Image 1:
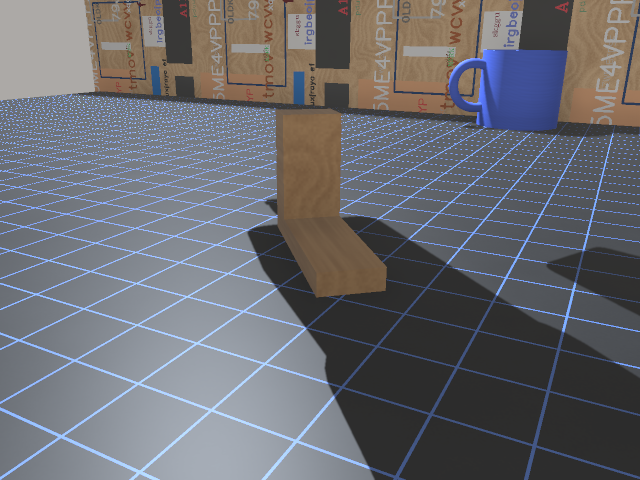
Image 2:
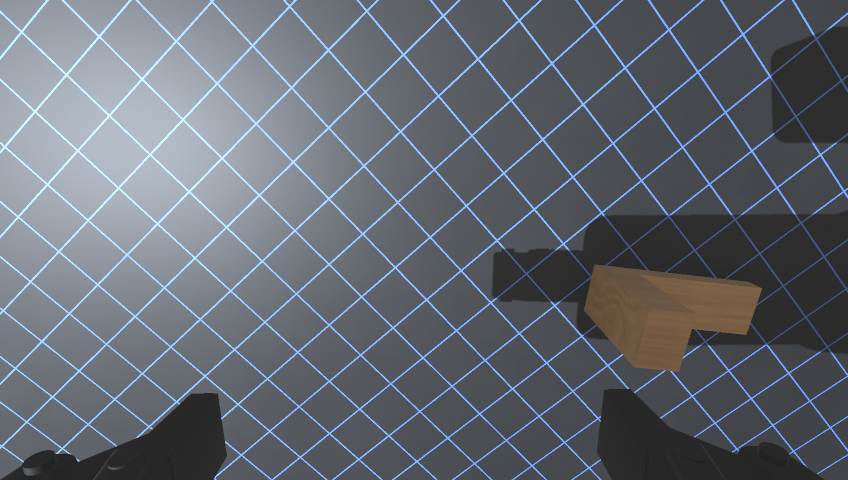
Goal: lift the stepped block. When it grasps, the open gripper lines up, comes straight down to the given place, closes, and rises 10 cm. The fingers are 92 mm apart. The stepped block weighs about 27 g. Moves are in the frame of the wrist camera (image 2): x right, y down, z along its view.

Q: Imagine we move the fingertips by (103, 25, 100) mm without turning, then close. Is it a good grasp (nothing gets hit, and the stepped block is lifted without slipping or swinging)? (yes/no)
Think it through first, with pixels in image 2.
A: Open fingertips: (537, 387) and (730, 385)
Their height above the table: 36 mm
Way in: clear.
Between the pads: nothing. They close 12 mm to the side of it.
Answer: no

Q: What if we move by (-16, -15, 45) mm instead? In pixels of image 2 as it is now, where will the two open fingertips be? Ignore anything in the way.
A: (235, 325) and (501, 323)

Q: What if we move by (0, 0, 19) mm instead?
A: (253, 396) and (573, 393)
